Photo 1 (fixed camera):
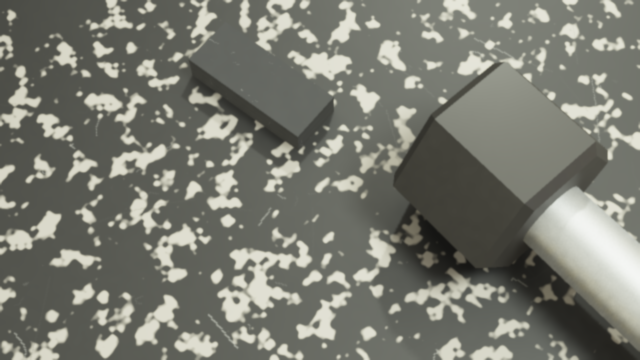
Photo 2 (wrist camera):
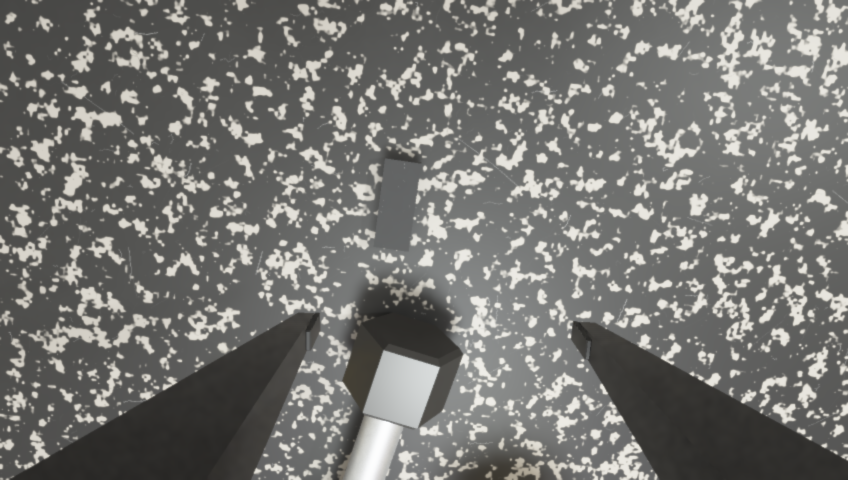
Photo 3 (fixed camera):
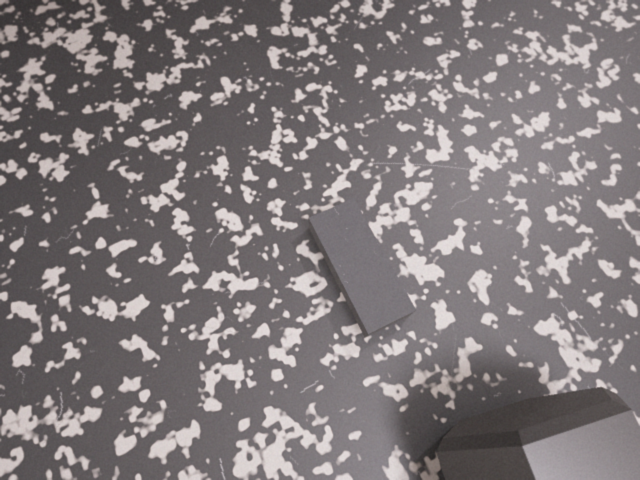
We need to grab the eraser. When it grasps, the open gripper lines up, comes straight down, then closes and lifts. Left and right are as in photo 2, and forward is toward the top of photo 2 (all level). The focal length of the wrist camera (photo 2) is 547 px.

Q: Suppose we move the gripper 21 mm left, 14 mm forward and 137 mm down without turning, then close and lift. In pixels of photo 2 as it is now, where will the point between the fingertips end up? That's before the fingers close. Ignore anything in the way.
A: (396, 208)

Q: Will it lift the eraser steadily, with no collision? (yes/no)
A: no
